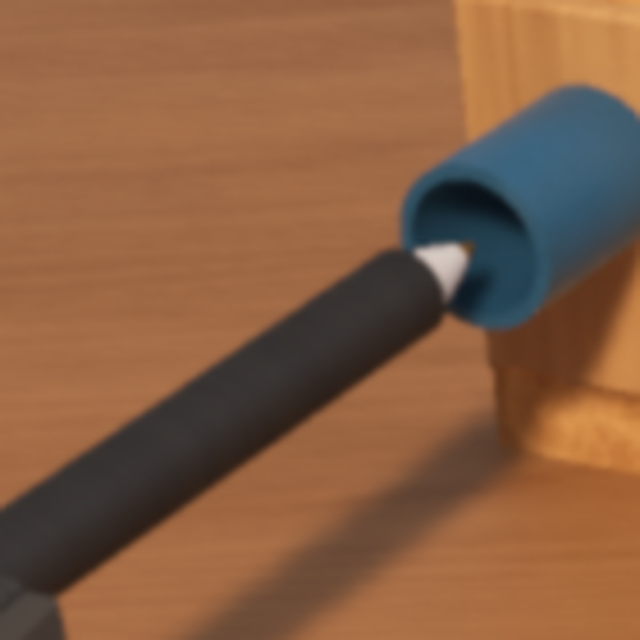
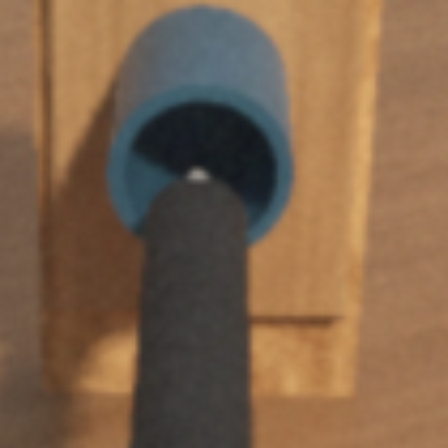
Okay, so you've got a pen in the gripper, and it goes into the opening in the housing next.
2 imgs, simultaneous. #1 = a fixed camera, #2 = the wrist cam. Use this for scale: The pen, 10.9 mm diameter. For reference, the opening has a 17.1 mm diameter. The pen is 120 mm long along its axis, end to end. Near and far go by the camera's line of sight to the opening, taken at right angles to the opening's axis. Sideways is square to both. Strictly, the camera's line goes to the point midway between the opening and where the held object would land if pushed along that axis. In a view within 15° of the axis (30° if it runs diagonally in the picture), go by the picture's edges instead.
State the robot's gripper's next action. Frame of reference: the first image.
It's lined up and straight, so push it straight in.
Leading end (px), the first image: [470, 247]
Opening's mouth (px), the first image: [474, 247]
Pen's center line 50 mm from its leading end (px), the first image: [220, 420]
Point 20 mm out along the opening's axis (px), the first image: [378, 313]
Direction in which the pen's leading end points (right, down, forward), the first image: [0.49, -0.46, 0.74]
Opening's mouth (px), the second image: [200, 175]
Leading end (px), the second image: [197, 175]
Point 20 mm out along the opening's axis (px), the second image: [199, 250]
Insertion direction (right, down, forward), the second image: [0.04, -0.56, 0.83]
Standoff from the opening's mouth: 0 mm
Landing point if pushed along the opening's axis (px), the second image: [197, 174]
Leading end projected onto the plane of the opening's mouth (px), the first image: [471, 246]
